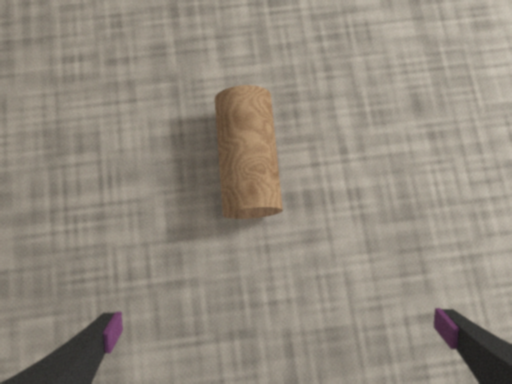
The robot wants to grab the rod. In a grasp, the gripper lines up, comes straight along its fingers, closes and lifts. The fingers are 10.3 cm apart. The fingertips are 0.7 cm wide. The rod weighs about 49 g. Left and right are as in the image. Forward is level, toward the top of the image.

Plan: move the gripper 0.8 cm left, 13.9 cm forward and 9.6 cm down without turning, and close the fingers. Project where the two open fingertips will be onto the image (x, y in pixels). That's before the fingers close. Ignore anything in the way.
(167, 74) and (337, 74)

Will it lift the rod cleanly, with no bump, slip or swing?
No.

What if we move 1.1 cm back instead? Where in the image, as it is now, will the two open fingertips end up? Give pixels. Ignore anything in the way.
(120, 357) and (436, 353)

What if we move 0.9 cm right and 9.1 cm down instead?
(185, 312) and (381, 310)
